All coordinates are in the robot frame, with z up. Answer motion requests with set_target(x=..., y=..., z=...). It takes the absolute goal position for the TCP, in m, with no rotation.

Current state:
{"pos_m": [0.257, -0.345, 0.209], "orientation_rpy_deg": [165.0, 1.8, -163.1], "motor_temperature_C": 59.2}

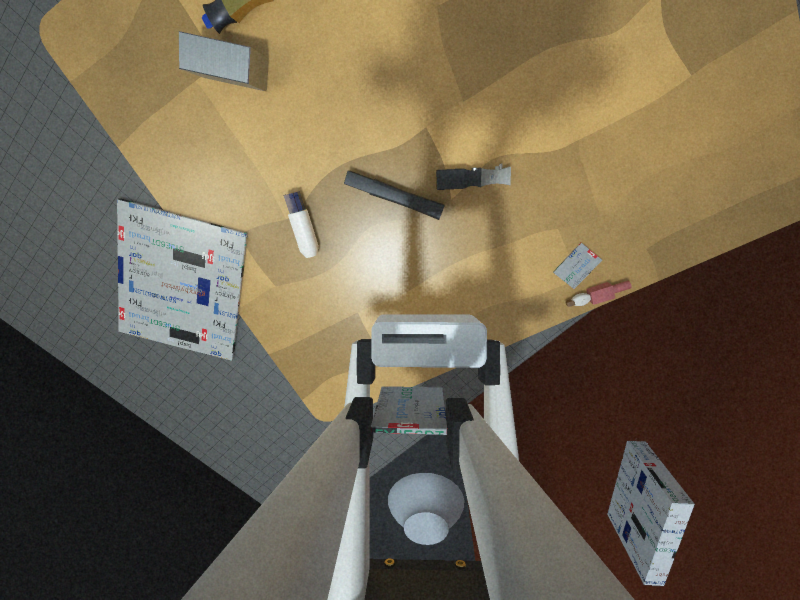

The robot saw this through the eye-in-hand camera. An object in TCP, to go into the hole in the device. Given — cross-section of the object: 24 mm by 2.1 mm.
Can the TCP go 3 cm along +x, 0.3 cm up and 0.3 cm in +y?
set_target(x=0.287, y=-0.342, z=0.212)

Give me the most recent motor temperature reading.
59.2 C
